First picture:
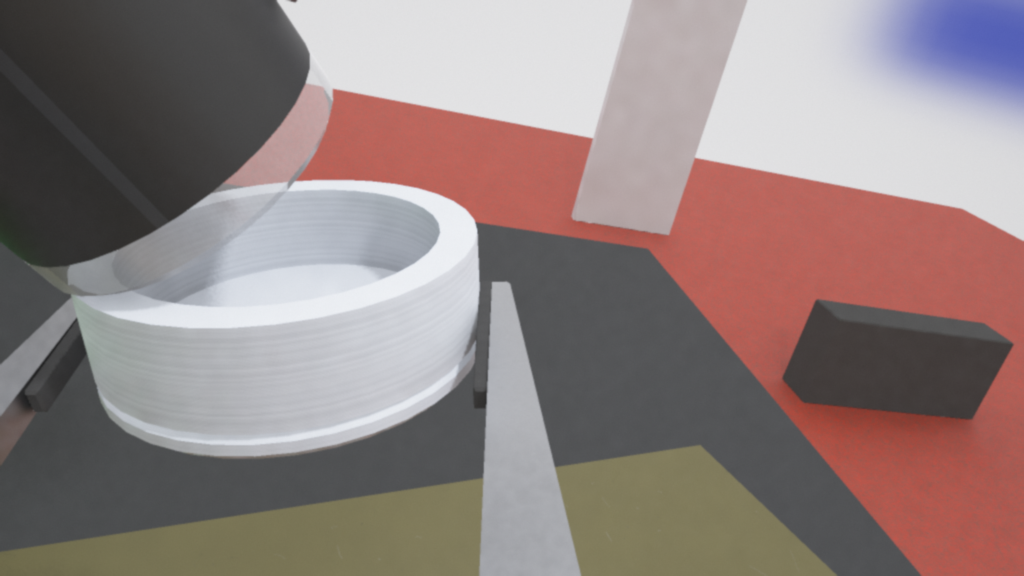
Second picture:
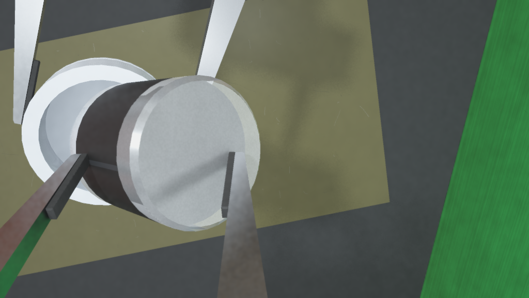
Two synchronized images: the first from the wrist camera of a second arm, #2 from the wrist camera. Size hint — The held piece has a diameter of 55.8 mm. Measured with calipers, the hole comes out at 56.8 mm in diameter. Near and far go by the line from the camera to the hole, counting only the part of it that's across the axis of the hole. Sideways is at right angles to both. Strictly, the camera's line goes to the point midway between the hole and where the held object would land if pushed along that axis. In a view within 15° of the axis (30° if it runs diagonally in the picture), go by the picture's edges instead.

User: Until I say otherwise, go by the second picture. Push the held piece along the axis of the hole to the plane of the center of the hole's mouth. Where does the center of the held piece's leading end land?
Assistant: (132, 135)
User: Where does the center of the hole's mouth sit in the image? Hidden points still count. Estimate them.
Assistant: (105, 139)
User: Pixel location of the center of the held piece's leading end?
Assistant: (132, 145)
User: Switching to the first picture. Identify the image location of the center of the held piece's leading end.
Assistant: (195, 176)
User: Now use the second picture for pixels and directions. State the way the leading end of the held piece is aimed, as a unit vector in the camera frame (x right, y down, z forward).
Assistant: [-0.69, -0.06, 0.72]
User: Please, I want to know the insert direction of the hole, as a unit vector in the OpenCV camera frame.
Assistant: [-0.29, -0.35, 0.89]
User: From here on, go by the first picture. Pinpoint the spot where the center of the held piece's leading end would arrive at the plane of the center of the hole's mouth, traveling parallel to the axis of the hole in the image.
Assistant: (209, 248)
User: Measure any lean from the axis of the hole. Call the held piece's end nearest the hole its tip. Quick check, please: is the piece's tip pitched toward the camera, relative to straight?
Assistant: No
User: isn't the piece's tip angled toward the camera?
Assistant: no
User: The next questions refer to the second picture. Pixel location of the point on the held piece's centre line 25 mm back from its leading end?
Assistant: (160, 148)
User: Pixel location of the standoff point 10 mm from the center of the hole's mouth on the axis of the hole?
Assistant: (104, 146)
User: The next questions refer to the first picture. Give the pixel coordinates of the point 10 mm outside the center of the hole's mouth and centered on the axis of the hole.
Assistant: (275, 184)
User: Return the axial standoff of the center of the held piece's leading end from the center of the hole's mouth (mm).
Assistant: 13
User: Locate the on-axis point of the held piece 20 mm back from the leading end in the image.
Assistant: (110, 80)
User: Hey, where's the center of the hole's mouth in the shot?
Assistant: (283, 238)
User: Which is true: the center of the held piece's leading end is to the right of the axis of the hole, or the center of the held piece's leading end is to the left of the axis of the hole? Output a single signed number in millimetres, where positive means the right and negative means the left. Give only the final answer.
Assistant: -13
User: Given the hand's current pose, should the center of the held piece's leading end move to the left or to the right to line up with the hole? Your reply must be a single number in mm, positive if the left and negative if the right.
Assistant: -13
